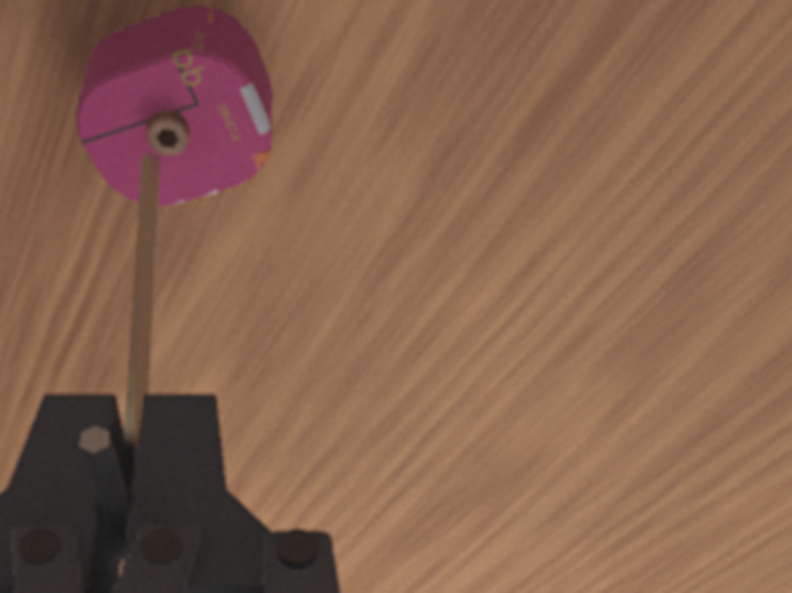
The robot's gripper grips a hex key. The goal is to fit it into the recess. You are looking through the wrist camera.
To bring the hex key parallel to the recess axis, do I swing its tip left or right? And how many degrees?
right, 3.0 degrees
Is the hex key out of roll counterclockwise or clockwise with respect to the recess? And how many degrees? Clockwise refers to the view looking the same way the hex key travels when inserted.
Unclear from this view: somewhere between 45.0 degrees clockwise and 15.0 degrees clockwise. A closer look or another angle would help.
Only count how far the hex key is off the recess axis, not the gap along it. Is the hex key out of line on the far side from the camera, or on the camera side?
On the camera side, 1.6 mm.
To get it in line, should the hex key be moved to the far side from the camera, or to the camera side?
To the far side from the camera, 1.6 mm.
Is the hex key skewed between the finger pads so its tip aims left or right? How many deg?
left, 2.0 degrees
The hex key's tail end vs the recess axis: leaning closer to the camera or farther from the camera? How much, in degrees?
farther, 5.3 degrees
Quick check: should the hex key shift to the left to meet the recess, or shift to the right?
It should shift to the right.
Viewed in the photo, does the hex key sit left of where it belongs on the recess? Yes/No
Yes
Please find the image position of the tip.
(151, 159)
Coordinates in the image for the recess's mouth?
(167, 138)
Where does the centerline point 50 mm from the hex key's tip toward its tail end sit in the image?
(137, 408)
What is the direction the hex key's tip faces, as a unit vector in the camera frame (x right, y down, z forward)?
[-0.04, -0.86, 0.50]
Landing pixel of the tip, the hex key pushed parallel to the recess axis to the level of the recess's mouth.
(155, 128)
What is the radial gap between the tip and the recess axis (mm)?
2.7 mm
